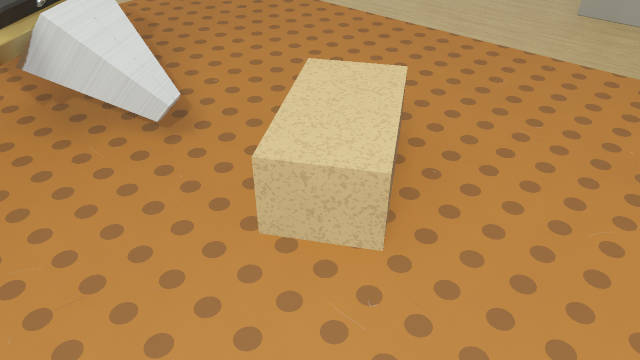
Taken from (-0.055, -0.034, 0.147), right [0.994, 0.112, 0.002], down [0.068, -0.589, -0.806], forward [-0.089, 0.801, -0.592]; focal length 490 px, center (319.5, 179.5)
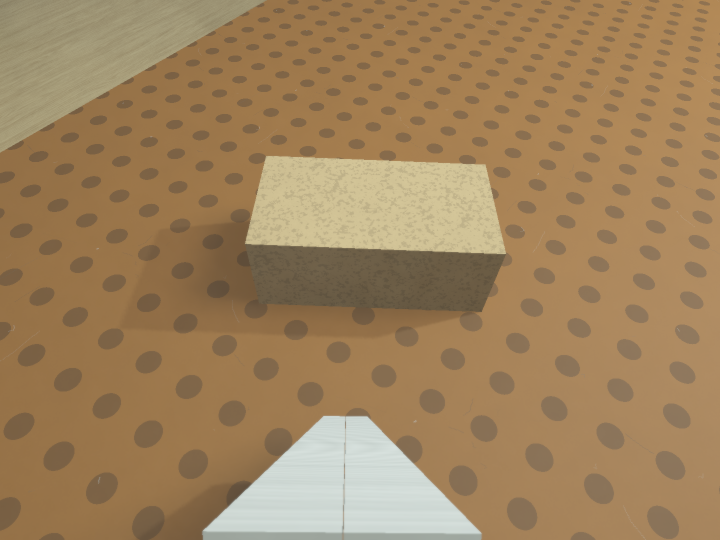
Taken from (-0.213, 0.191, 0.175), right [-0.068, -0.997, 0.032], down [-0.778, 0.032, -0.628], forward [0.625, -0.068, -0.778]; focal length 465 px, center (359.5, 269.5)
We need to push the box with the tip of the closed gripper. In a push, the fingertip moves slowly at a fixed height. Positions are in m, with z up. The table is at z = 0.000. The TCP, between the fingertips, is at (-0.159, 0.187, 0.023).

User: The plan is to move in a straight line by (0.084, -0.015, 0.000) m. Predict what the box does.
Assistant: It slides along with almost no turn.

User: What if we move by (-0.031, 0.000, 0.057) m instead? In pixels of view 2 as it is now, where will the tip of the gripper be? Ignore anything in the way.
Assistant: (355, 489)

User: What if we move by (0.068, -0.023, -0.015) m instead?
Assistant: (388, 290)
